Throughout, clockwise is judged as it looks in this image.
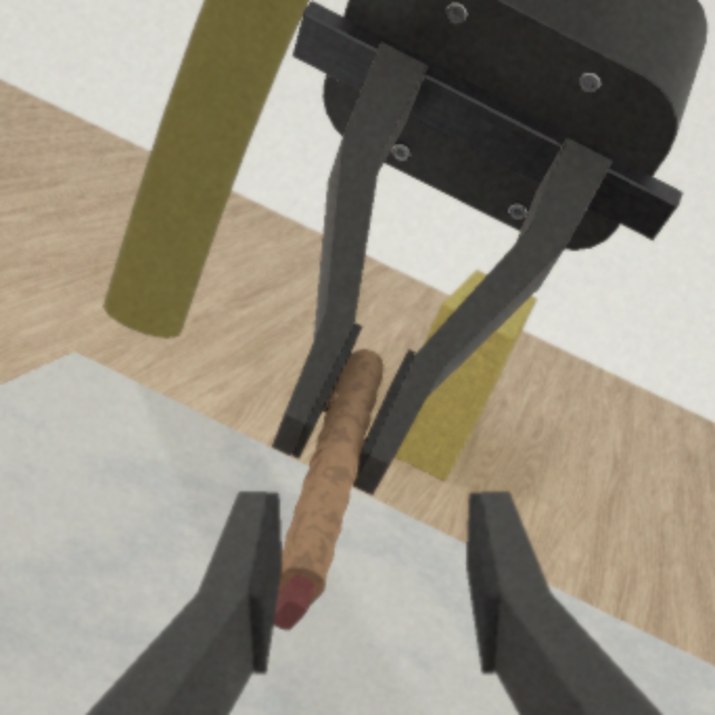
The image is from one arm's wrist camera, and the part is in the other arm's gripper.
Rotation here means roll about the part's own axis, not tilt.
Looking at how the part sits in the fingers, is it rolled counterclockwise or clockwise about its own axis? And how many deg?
10° clockwise
